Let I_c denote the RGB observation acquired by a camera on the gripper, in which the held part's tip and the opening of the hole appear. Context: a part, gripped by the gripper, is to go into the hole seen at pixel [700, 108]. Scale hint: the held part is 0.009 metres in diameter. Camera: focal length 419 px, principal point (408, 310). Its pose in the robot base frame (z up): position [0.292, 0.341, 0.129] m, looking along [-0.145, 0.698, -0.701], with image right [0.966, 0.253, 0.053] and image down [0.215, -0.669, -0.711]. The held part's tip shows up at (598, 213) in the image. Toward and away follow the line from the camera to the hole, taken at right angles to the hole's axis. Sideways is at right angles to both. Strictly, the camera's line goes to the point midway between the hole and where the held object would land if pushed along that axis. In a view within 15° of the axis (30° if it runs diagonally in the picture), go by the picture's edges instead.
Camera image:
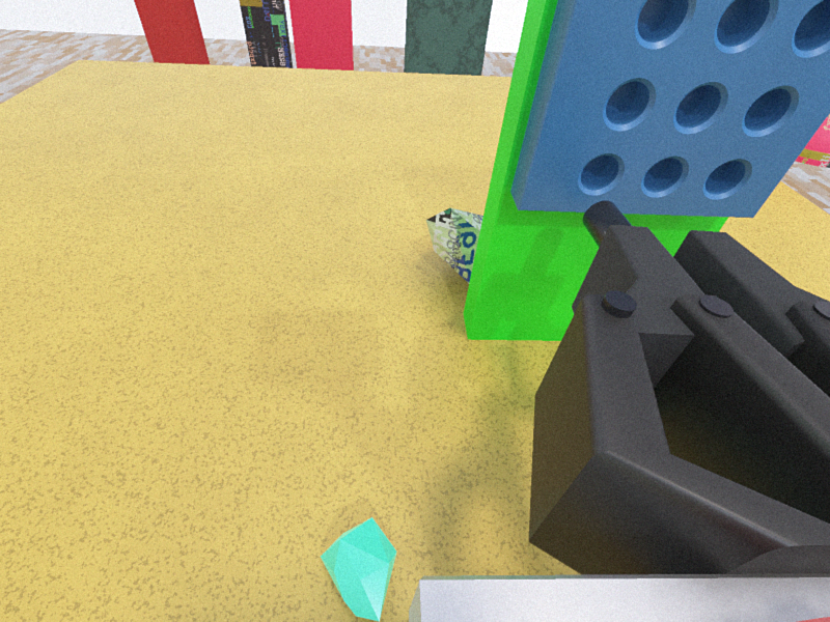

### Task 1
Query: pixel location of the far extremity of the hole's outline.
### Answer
(710, 121)
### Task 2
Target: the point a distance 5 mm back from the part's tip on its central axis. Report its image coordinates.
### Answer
(605, 224)
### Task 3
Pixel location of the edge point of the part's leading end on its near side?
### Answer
(590, 206)
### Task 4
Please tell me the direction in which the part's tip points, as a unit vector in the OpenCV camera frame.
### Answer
[-0.07, -0.70, 0.71]
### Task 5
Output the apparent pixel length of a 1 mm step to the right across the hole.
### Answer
5.4
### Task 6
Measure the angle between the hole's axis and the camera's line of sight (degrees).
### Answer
38°
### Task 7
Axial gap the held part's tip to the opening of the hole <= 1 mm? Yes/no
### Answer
no
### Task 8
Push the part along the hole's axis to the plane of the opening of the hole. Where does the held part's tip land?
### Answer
(590, 201)
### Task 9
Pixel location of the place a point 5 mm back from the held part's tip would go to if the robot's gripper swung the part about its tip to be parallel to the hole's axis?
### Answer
(605, 224)
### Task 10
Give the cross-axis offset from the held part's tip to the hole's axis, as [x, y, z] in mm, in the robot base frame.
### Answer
[17.0, 5.0, 25.6]
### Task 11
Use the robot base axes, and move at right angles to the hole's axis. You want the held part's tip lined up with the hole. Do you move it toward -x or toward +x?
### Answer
+x
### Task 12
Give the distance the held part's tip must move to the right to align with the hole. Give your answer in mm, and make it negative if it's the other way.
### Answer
31.1
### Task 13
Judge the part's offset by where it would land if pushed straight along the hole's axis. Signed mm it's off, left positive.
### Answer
31.1 mm
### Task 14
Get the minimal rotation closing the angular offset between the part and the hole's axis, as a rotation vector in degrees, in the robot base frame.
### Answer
[0, 0, -2]
